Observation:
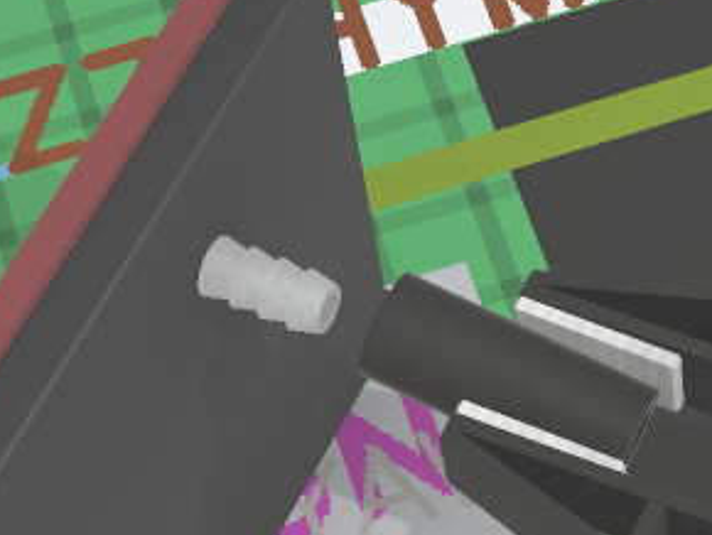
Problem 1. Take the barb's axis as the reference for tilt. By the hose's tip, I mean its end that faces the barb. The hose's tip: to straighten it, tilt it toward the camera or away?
Away, by 10.1°.
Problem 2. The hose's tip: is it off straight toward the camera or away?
Toward, by 10.1°.
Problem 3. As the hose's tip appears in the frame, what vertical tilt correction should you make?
Tip tilted down
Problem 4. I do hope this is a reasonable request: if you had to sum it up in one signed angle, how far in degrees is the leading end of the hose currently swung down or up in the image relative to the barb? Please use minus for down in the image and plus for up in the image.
+4.3°
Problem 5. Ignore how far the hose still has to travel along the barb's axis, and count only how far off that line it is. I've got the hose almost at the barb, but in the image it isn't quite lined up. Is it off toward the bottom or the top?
top
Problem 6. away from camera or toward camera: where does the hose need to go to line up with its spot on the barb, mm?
away from camera, 8 mm
